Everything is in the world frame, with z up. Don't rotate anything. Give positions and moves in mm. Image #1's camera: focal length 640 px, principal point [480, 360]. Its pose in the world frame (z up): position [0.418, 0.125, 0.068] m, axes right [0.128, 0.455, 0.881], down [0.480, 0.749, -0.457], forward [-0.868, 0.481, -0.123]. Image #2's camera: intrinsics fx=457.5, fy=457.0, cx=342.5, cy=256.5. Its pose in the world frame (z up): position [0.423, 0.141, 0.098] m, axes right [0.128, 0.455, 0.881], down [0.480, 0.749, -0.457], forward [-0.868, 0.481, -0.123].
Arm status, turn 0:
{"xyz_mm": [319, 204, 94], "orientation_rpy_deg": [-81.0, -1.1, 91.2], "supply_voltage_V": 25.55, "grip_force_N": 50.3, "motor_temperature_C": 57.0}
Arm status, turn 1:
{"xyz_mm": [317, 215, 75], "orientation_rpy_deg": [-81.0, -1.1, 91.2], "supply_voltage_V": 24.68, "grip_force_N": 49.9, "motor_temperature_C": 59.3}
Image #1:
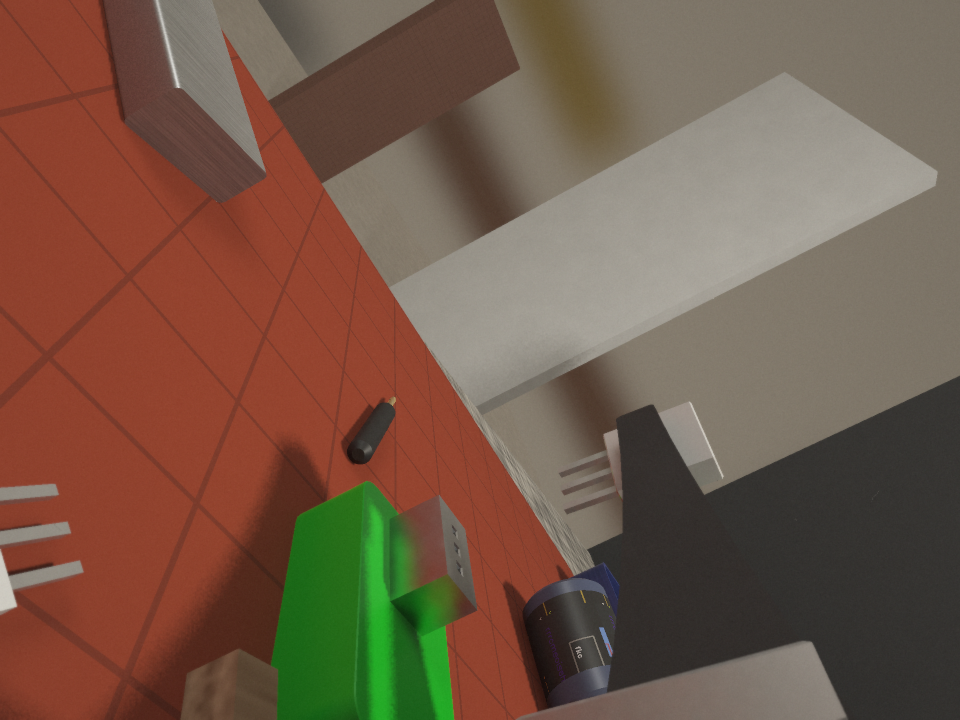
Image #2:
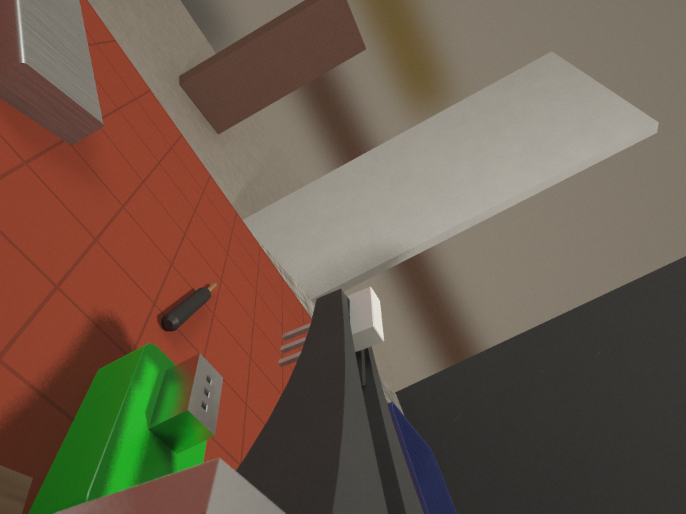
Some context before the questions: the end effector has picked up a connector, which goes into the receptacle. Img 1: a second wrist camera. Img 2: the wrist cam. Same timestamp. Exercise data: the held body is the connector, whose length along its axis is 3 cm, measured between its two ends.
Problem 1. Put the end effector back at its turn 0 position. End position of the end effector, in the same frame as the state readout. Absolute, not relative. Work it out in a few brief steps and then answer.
Now at [317, 215, 75]
Move by [2, -11, 19]
x: 317 + 2 = 319
y: 215 - 11 = 204
z: 75 + 19 = 94
Final answer: [319, 204, 94]
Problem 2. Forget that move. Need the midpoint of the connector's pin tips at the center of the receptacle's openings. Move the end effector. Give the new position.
[320, 214, 51]
